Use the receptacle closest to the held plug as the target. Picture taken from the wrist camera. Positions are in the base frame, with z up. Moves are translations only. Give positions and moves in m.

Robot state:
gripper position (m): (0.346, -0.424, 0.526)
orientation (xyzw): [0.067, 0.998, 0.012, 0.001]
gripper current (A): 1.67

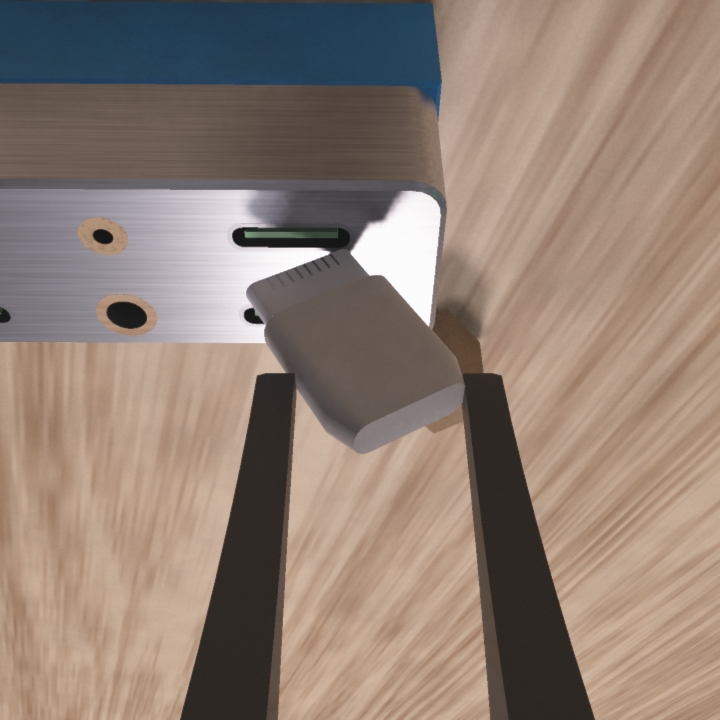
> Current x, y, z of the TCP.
(0.346, -0.424, 0.526)
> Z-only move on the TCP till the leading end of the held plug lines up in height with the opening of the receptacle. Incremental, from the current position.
(0.000, 0.000, -0.006)
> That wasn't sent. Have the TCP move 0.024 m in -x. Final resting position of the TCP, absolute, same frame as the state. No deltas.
(0.322, -0.424, 0.526)
